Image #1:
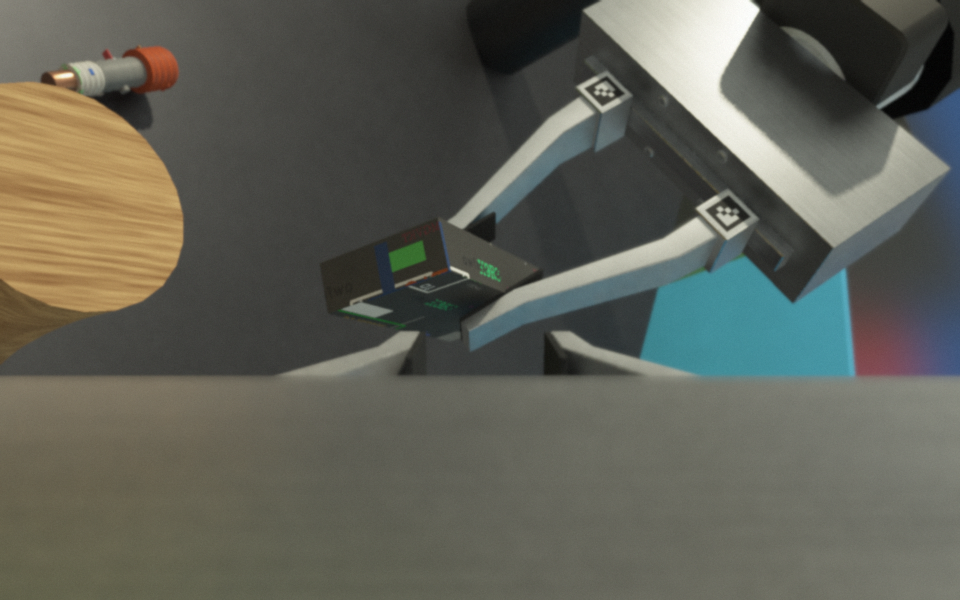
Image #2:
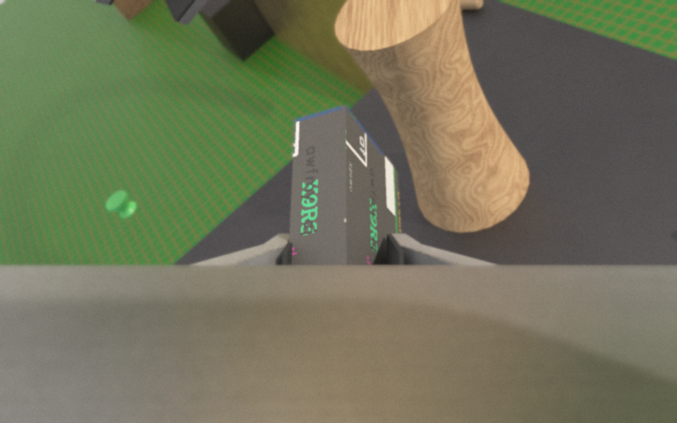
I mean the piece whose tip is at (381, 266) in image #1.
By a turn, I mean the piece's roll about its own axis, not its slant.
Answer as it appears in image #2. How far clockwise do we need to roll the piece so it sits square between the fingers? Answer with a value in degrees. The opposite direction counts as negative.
26

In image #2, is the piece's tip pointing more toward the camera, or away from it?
away

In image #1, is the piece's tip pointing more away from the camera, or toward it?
toward
